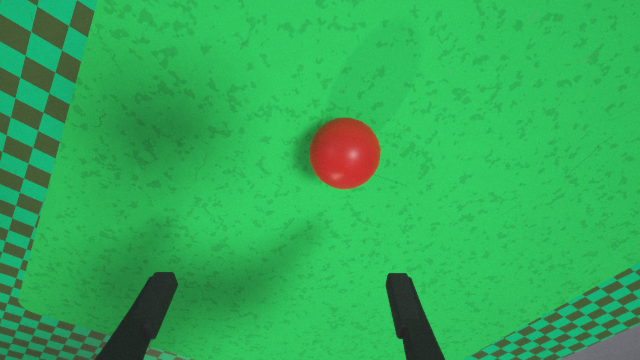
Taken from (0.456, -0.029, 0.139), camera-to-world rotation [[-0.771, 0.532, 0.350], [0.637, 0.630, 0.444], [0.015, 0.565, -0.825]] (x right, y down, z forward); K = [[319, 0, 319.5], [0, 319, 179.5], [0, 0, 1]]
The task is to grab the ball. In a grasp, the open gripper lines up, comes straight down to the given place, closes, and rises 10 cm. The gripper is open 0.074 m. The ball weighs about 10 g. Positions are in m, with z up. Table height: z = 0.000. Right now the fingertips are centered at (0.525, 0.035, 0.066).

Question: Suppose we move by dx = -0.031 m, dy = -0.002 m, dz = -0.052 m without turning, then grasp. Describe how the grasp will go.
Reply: It's held firmly, and lifts cleanly.

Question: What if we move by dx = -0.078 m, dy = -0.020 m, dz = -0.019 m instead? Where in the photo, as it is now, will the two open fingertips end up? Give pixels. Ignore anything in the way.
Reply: (308, 75) and (561, 80)

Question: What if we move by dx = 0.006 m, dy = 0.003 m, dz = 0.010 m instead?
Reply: (163, 314) and (381, 314)

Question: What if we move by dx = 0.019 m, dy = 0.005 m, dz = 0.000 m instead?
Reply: (158, 306) and (352, 306)

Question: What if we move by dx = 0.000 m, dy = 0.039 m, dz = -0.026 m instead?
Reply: (265, 274) and (420, 274)
